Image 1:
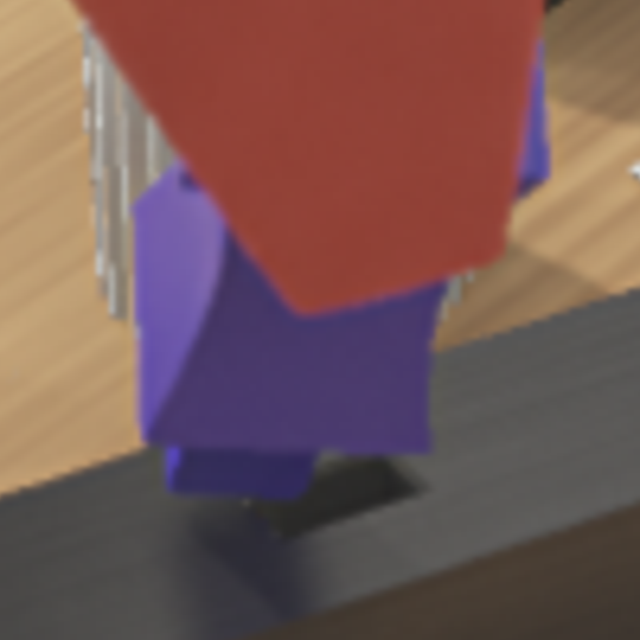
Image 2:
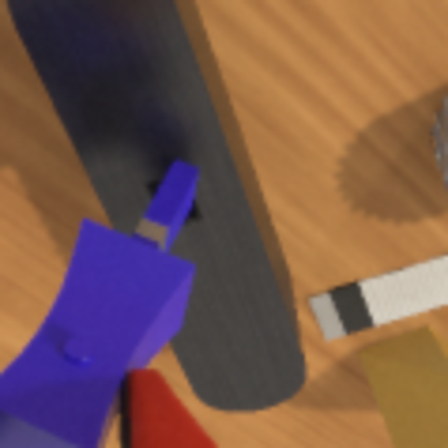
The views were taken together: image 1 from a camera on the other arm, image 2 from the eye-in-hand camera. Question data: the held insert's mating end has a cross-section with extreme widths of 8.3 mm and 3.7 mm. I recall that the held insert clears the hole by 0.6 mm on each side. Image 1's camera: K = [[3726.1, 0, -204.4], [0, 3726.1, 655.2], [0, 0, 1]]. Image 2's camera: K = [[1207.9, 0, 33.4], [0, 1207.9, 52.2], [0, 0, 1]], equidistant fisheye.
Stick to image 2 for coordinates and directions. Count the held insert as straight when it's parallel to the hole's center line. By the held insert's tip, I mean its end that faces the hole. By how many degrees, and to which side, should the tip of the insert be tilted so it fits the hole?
28° to the left
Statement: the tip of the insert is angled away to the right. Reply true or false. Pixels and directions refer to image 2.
true
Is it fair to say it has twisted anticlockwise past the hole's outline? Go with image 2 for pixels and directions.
No
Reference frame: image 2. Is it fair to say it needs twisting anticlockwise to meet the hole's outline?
Yes
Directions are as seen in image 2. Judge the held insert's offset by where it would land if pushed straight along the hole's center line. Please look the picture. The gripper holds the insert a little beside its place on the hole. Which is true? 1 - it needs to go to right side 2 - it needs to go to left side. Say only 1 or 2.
2
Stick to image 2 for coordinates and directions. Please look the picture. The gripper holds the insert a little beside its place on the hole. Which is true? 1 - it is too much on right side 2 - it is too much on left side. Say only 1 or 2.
1
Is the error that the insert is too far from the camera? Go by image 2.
No
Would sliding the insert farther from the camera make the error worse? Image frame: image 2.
No
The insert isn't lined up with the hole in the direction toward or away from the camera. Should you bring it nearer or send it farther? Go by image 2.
Farther
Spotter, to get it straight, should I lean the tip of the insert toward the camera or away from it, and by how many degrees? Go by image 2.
Away from the camera, 4°
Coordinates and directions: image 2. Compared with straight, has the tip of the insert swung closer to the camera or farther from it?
closer
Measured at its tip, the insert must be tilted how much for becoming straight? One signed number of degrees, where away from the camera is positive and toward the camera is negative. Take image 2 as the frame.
+4°
